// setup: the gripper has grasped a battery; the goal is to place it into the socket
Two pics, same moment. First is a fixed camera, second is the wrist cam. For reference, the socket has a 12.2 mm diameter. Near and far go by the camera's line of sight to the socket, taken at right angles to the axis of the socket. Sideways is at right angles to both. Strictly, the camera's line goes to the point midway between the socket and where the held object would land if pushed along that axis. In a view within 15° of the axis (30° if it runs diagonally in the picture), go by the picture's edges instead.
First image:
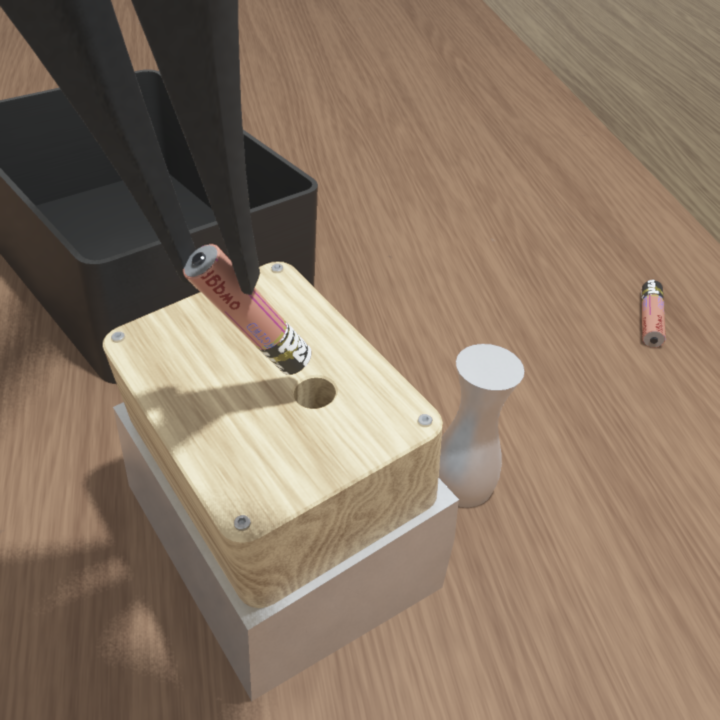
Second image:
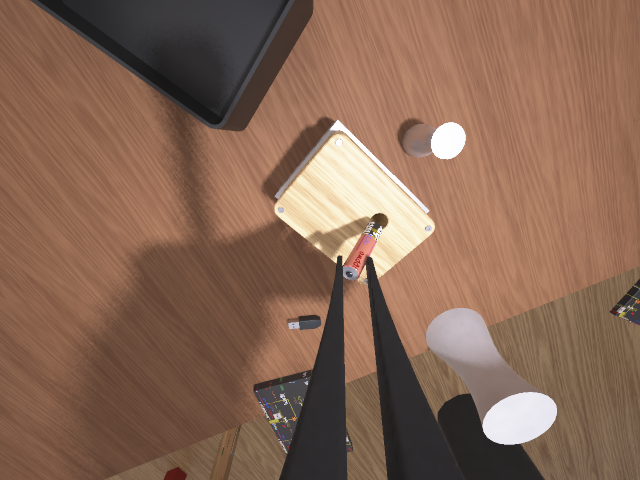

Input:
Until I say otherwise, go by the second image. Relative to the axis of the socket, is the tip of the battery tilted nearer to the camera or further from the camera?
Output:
nearer
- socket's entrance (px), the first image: (314, 391)
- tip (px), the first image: (295, 359)
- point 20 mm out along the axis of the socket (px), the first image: (309, 341)
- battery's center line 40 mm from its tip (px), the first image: (210, 271)
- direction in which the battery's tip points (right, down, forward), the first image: [0.46, 0.53, 0.71]
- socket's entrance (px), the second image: (379, 222)
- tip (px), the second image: (374, 228)
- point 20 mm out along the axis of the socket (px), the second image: (383, 233)
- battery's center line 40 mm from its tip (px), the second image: (352, 268)
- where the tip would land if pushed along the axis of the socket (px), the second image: (372, 221)
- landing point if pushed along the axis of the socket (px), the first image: (299, 388)
